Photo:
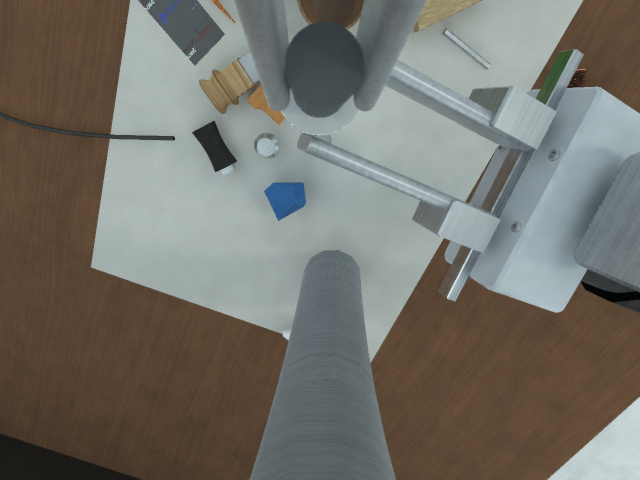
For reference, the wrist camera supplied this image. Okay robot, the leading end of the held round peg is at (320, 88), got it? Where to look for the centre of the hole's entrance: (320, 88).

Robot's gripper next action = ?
It's lined up and straight, so push it straight in.
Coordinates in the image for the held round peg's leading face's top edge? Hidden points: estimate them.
(320, 59)
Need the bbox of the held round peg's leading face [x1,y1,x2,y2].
[292, 59, 347, 117]
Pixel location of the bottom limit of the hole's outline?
(320, 117)
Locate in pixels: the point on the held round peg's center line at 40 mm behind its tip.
(323, 68)
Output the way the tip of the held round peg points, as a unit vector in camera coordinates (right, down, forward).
[-0.02, -0.25, 0.97]
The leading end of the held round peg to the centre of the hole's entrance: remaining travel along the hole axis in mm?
Unclear from nearly end-on: about 0 to 6 mm. A look from the side would help.
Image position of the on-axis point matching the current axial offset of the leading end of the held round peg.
(320, 88)
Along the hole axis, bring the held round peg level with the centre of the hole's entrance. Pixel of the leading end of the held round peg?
(320, 88)
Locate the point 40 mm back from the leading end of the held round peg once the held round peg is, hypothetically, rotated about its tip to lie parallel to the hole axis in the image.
(324, 68)
